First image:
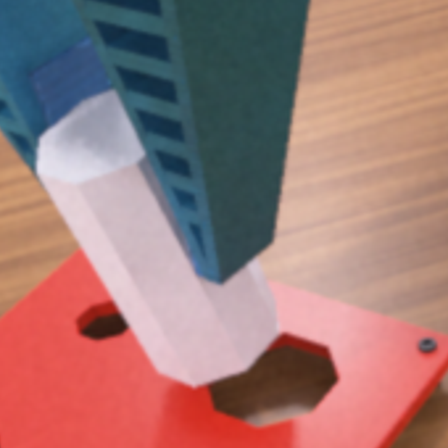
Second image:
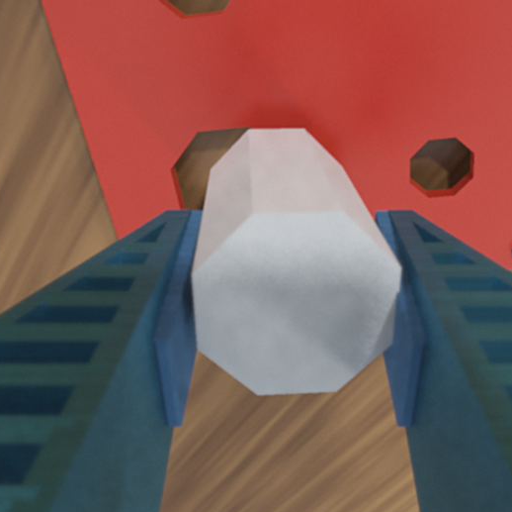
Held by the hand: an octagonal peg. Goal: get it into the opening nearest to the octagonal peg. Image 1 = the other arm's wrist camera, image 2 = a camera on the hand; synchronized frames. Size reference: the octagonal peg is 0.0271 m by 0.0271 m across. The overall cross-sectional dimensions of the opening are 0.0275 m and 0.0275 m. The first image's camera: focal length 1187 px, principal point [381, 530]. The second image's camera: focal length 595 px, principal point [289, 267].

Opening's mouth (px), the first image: [272, 377]
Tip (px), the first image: [217, 335]
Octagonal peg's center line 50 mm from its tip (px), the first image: [109, 133]
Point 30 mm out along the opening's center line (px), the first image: [247, 263]
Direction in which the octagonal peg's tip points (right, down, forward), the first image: [0.28, 0.59, 0.75]
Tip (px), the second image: [277, 194]
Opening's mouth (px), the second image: [234, 187]
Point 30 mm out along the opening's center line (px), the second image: [211, 257]
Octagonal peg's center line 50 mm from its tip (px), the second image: [297, 306]
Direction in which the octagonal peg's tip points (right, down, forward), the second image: [-0.07, -0.41, 0.91]
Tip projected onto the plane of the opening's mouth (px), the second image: [280, 175]
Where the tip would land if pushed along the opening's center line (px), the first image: [226, 368]

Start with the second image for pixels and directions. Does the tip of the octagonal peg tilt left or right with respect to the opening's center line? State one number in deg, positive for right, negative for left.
-5

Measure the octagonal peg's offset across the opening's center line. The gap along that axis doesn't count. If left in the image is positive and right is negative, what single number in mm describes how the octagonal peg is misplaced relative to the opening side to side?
-9.3 mm

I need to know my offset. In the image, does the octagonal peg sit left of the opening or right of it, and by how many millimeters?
Right of it, 9.3 mm

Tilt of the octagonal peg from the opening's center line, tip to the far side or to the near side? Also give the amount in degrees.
Far side, 10°

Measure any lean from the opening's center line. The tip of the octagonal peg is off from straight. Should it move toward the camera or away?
toward

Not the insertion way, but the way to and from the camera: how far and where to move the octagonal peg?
5.8 mm farther from the camera

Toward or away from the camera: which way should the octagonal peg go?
Away from the camera

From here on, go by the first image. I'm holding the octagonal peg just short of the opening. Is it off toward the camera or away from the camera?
It's off away from the camera.

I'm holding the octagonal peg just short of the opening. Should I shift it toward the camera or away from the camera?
I should shift it toward the camera.
